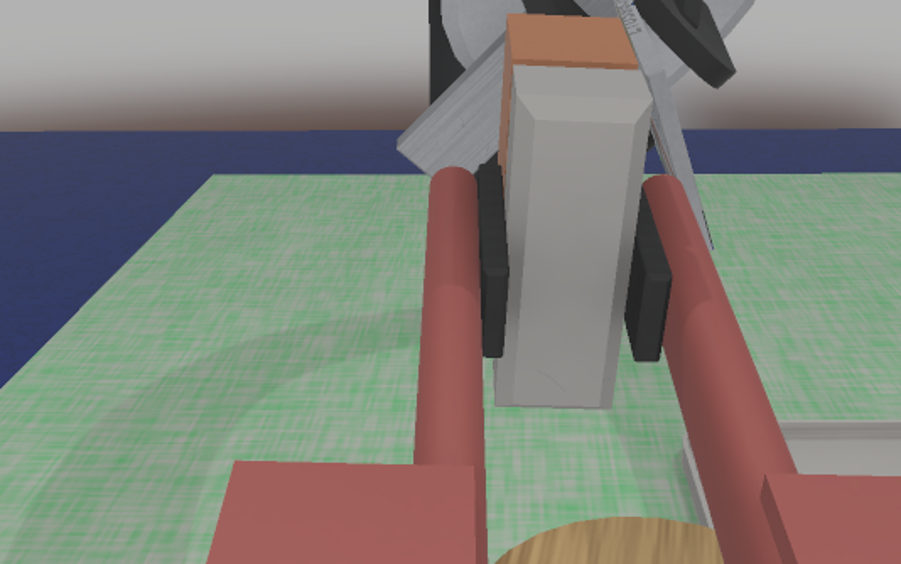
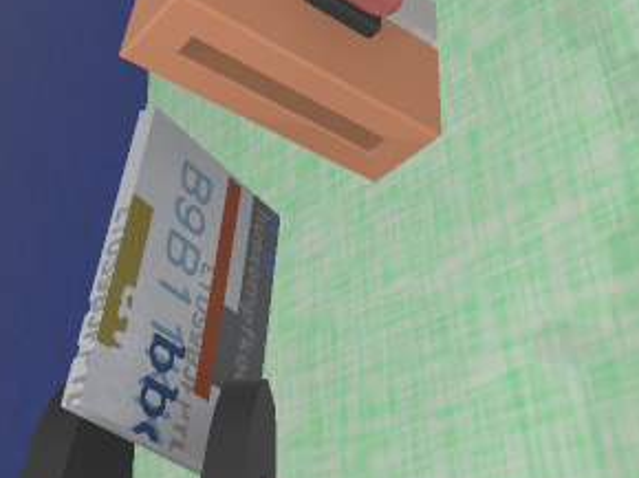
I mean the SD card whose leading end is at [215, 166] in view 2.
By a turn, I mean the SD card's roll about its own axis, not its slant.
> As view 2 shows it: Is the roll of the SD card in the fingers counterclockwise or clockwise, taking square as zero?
counterclockwise
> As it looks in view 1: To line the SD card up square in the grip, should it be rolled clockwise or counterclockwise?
counterclockwise
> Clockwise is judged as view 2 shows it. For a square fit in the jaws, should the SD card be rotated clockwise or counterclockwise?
clockwise
